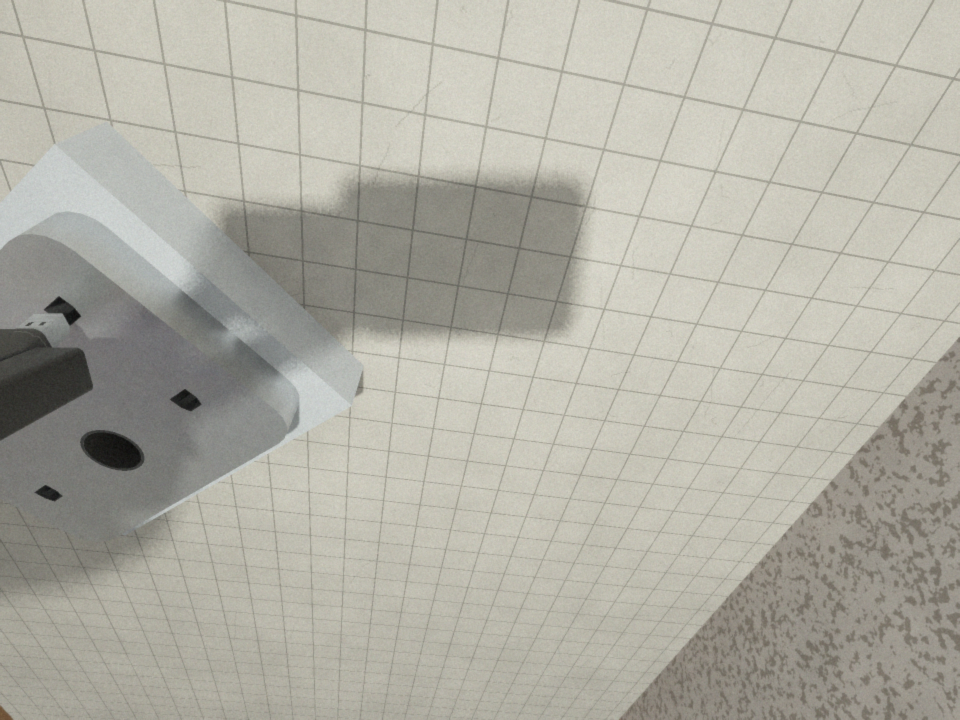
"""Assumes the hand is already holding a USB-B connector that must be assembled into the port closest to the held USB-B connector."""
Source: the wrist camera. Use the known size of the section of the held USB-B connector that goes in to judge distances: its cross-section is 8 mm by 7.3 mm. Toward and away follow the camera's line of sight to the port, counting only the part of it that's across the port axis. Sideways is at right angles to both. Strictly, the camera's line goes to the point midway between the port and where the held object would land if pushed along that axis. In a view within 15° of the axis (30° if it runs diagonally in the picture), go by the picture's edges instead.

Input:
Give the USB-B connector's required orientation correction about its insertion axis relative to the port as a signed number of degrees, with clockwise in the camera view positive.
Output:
-34.6°
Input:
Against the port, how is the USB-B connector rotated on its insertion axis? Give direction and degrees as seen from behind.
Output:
Clockwise 34.6°
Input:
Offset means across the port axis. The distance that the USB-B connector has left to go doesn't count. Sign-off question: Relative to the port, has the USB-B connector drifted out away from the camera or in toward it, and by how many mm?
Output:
Out away from the camera, 3 mm
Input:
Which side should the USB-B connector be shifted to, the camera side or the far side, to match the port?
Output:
The camera side, 3 mm.
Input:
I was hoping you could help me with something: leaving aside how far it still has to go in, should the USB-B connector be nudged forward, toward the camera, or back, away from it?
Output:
forward
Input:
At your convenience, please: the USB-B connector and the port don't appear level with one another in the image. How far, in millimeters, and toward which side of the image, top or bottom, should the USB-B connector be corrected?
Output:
Toward the top, 1 mm
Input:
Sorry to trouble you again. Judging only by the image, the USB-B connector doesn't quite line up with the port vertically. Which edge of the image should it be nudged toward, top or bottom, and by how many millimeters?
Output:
Top, 1 mm
